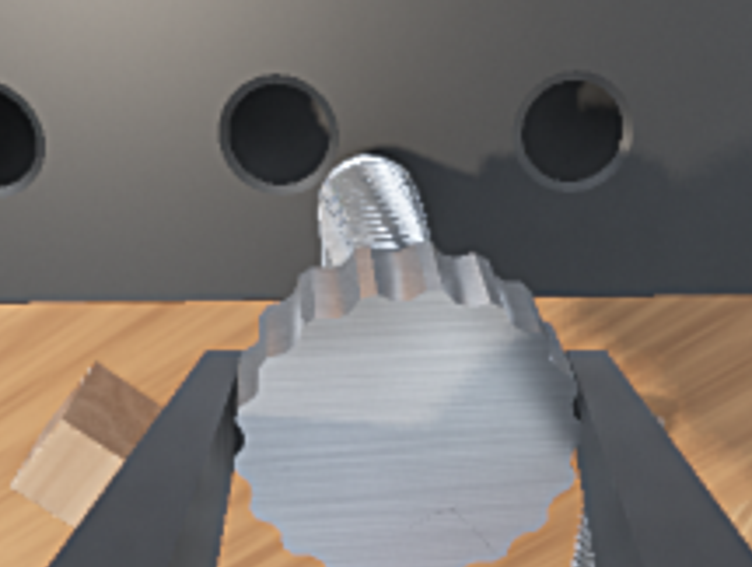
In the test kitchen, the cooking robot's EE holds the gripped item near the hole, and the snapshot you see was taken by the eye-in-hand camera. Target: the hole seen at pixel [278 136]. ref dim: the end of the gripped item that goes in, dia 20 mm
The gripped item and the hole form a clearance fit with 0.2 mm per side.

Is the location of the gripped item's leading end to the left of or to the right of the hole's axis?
Right
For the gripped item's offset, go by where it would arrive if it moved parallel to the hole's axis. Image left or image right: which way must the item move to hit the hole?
Image left
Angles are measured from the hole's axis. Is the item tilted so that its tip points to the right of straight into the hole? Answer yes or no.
no
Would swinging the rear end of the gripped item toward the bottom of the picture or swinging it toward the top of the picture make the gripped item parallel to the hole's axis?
Up
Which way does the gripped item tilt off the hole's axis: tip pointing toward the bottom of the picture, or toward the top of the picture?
Up
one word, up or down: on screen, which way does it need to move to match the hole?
up
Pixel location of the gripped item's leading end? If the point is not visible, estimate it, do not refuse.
(368, 202)
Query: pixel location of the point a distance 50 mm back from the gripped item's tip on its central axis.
(389, 322)
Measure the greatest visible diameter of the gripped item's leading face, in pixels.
92 px
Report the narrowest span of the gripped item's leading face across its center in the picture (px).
86 px
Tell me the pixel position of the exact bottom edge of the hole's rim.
(281, 186)
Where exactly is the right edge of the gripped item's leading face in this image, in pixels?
(414, 200)
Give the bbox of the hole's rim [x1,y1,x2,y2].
[227, 84, 329, 185]
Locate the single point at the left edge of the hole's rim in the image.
(227, 136)
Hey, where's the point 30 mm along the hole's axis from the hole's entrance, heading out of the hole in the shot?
(262, 175)
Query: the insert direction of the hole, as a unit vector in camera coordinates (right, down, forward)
[-0.01, -0.45, 0.89]
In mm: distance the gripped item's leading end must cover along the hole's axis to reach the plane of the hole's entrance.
Can't tell exactly from nearly end-on: about 0 to 21 mm. A side view would settle it.
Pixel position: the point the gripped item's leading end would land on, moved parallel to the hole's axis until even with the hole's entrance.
(369, 189)
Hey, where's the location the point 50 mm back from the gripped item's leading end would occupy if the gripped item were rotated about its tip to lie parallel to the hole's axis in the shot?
(359, 290)
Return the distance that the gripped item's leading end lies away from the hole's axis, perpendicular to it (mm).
20.9 mm
